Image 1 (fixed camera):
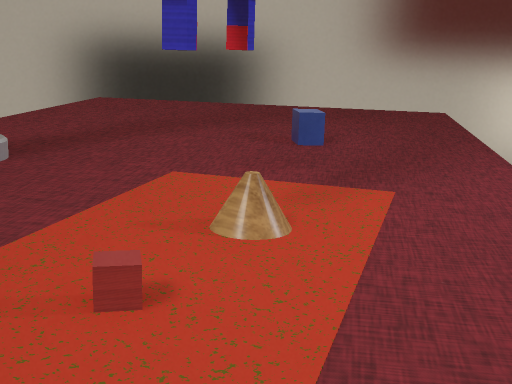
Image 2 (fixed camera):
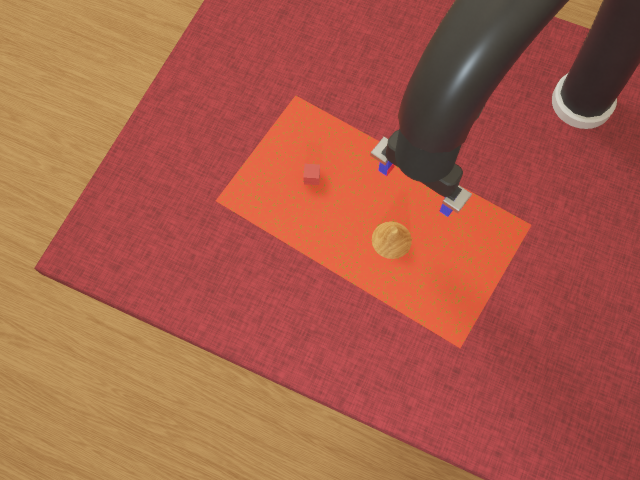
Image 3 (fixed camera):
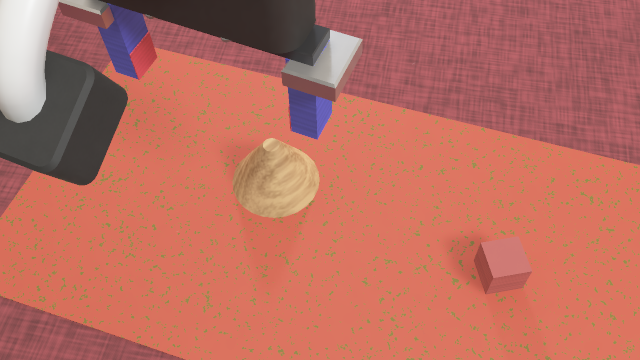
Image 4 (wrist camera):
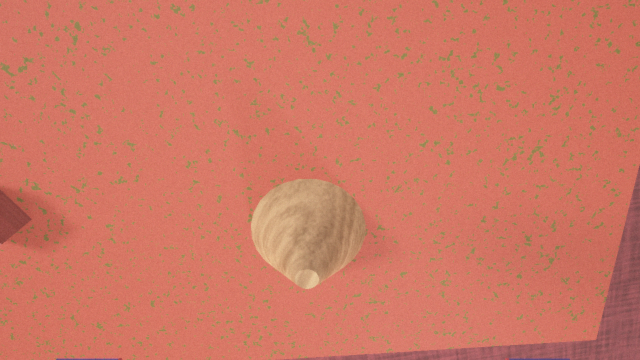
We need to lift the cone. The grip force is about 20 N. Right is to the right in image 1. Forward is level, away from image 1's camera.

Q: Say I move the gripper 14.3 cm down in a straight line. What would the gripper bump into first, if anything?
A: The table
